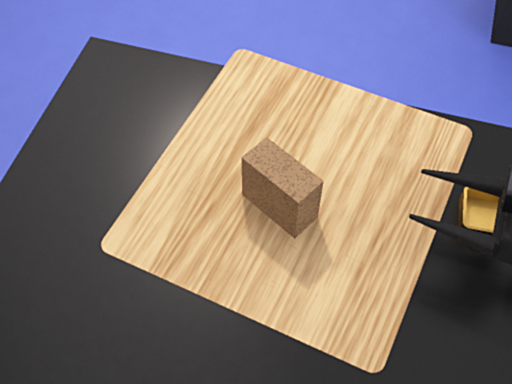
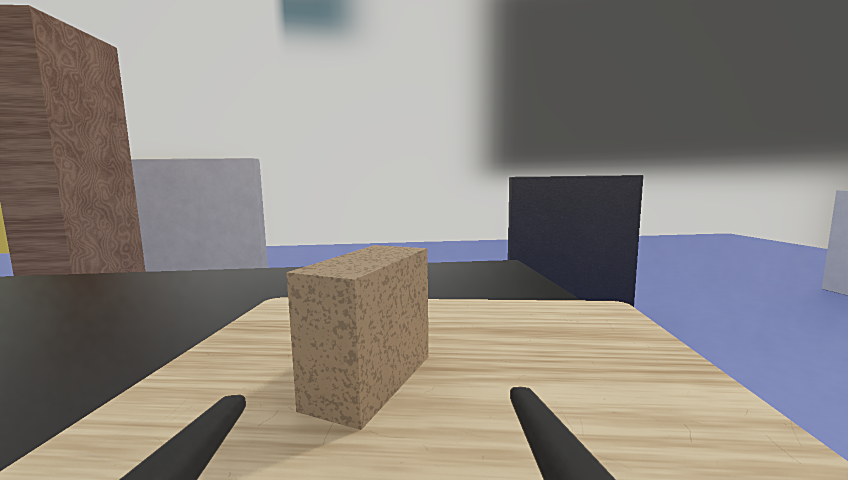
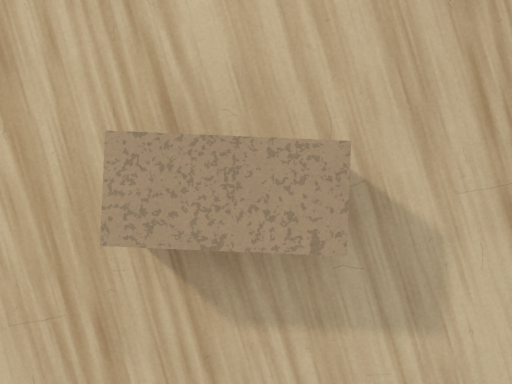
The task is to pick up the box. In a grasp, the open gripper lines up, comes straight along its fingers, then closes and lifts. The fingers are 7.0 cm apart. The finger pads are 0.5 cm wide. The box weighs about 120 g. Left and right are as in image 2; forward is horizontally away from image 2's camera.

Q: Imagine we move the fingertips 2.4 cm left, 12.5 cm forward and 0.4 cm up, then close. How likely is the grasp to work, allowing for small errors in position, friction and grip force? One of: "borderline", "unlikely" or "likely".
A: unlikely
